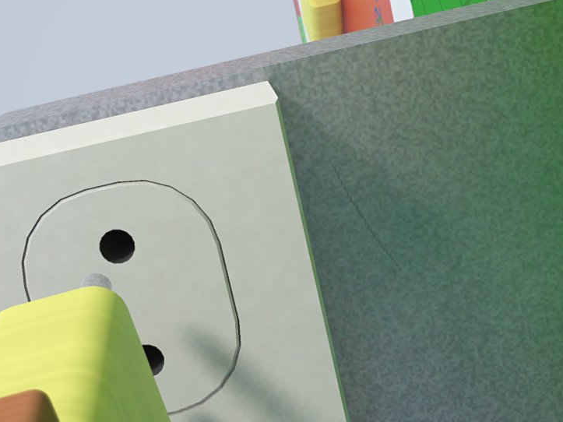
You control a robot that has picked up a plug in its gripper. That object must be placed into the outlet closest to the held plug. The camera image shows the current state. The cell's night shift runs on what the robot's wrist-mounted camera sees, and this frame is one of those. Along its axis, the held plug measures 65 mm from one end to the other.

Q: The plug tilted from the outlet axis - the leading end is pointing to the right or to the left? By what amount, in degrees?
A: Left, 4°
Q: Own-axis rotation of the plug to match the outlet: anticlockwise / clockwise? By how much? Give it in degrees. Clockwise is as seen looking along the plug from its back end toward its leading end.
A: Clockwise, 3°
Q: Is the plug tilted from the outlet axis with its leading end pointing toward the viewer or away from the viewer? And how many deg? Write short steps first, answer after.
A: Leading end at (118, 340)
10 mm back along its center line: (111, 383)
If it were straight, that would be at (109, 371)
The difference has a component of 11.6 px away from the viewer
At about 7.01 px/mm, that's 11.6 / 7.01 = 1.7 mm
Its back end leans asin(1.7 / 10) = 10° that way, so its leading end points toward the viewer
Final answer: Toward, 10°
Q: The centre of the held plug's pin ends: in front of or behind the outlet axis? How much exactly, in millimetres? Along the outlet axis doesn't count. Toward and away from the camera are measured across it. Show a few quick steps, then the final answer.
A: Leading end at (118, 340), outlet at (132, 304)
Gap along the axis ≈ 7.4 mm
Pushed straight in, it lands at (123, 319)
Its miss has a component of 17.2 px away from the viewer
Scale that way ≈ 6.16 px/mm
Offset = 17.2 / 6.16 = 2.8 mm
Final answer: Behind, 2.8 mm
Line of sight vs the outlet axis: 22°
